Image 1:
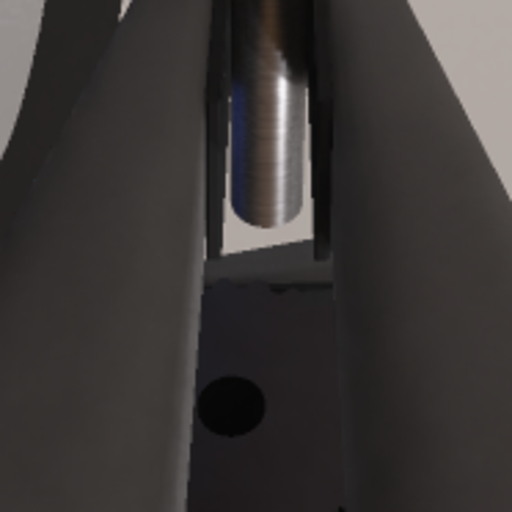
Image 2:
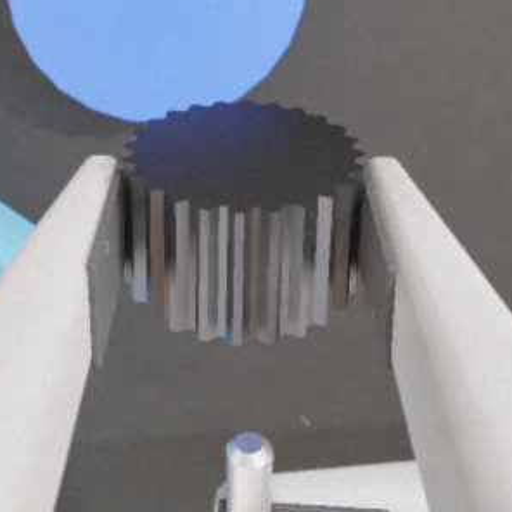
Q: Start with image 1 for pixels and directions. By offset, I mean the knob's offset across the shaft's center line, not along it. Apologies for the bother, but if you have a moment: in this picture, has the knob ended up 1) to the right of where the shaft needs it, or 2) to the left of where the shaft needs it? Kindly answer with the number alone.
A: 2
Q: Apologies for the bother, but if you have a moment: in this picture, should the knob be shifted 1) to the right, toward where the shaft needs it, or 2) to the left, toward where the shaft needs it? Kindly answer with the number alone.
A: 1
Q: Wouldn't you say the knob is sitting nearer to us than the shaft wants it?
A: No
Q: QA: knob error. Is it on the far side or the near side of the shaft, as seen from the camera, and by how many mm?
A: Far side, 1.1 mm
